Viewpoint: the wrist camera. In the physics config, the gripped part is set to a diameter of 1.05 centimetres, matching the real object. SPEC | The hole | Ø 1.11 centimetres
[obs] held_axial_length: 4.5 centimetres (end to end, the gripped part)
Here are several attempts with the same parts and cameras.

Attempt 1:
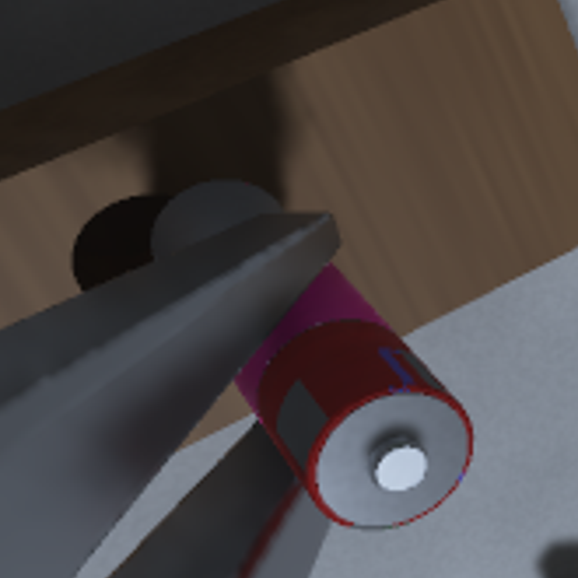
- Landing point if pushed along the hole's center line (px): [219, 235]

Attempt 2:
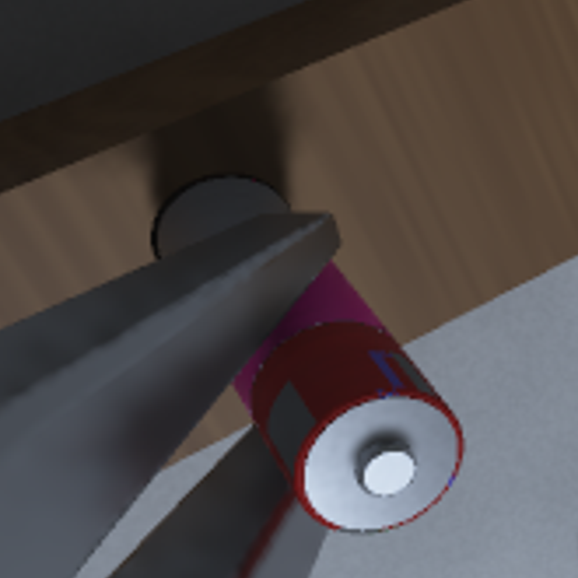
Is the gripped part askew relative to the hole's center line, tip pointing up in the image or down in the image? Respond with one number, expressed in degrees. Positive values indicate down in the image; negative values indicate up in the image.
0
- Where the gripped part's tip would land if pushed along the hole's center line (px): [226, 233]

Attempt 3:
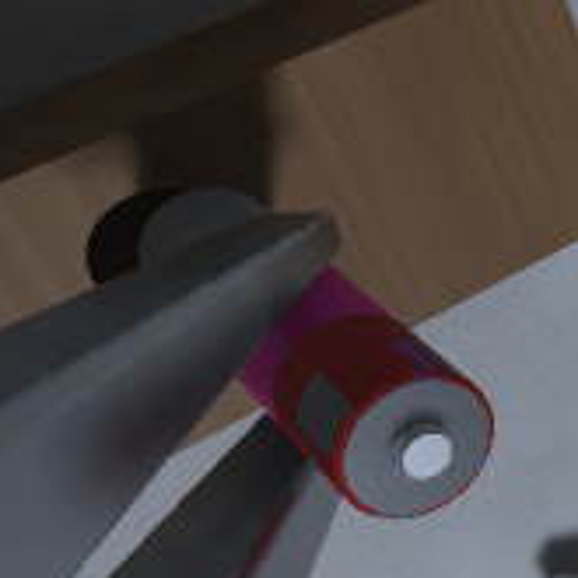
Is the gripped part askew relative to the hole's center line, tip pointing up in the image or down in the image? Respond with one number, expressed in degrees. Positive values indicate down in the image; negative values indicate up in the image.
1
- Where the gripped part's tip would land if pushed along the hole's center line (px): [206, 243]

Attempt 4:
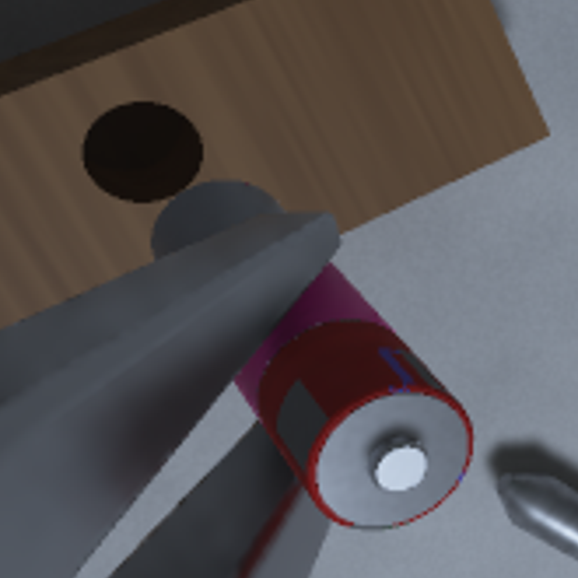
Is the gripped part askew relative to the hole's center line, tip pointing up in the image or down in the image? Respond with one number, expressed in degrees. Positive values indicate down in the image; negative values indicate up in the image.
-5
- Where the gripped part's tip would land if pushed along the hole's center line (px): [150, 133]

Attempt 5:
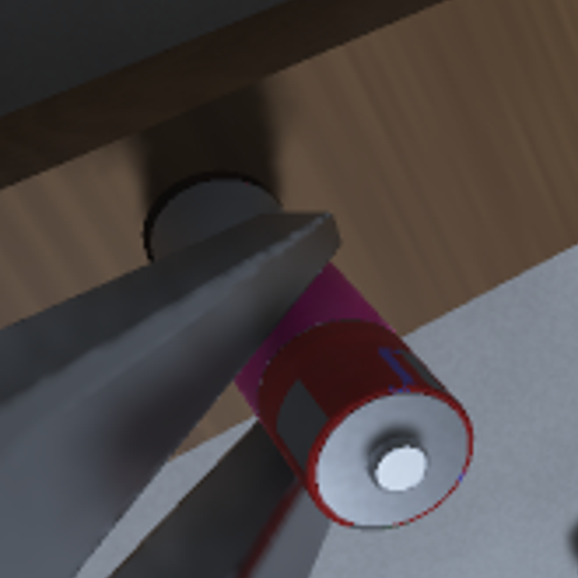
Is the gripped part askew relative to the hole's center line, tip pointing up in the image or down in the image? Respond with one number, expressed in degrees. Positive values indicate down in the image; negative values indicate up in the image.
0
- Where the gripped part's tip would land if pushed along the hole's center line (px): [216, 231]

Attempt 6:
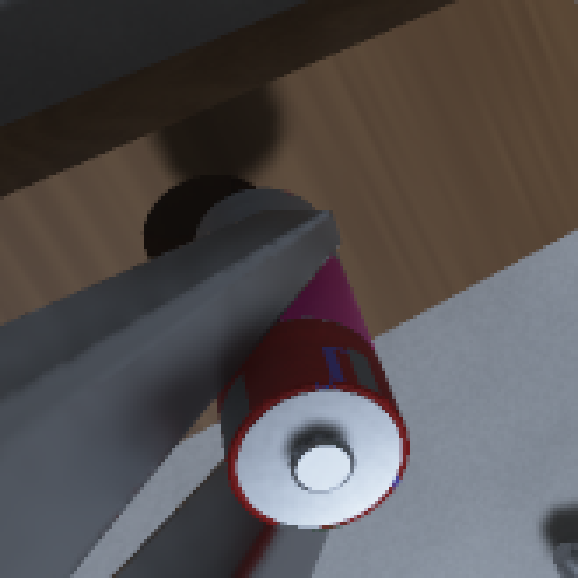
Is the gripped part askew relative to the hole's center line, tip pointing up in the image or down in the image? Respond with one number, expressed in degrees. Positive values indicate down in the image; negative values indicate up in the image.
4
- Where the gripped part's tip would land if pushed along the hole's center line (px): [231, 210]

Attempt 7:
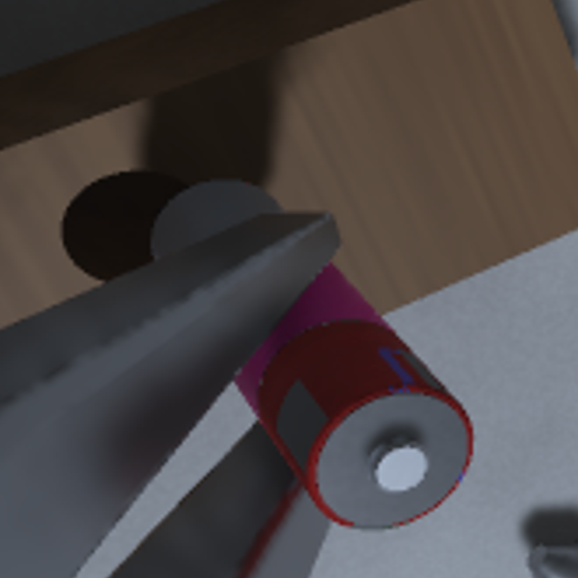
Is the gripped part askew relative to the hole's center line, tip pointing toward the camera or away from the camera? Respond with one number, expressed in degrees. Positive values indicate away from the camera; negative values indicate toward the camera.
3
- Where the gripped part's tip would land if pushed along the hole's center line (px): [210, 208]

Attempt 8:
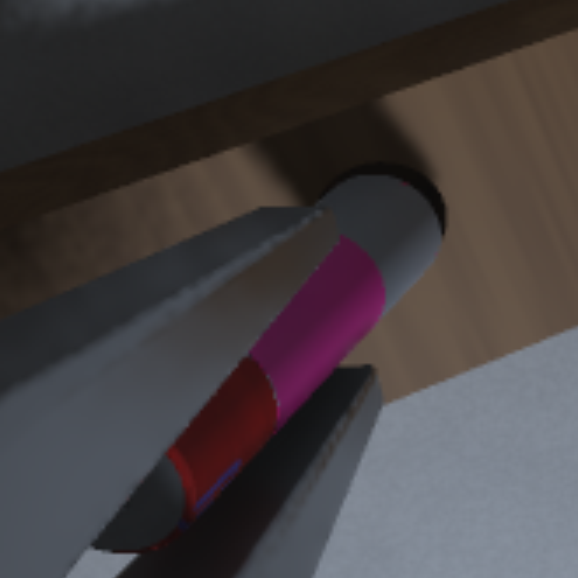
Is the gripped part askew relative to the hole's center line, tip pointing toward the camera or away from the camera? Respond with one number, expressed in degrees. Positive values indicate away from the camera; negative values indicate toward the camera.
1
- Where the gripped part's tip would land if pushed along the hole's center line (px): [382, 219]
